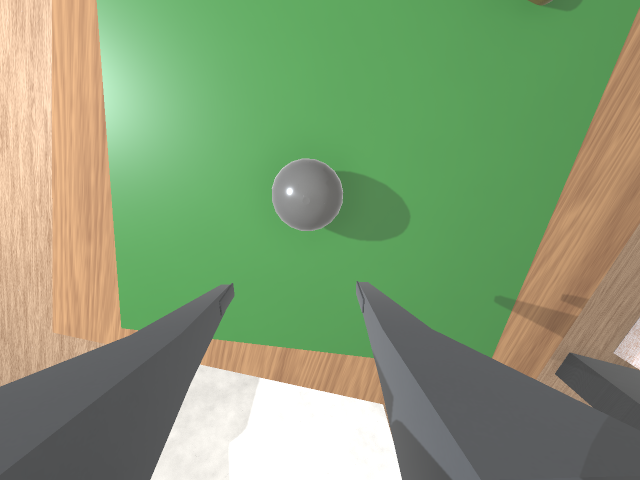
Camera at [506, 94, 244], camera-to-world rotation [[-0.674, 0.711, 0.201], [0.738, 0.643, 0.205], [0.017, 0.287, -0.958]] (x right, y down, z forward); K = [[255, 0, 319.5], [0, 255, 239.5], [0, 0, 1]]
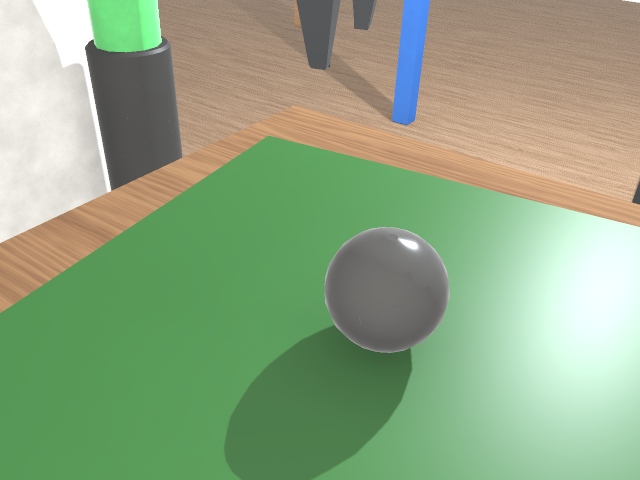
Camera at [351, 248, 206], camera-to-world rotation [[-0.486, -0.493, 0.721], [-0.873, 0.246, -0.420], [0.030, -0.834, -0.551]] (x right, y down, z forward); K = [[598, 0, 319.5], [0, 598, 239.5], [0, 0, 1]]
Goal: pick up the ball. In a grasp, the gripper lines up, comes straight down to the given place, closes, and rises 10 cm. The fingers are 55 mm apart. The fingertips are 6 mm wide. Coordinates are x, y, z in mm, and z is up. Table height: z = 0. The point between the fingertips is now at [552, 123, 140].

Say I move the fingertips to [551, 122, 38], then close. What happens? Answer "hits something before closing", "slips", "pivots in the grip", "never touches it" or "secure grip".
slips
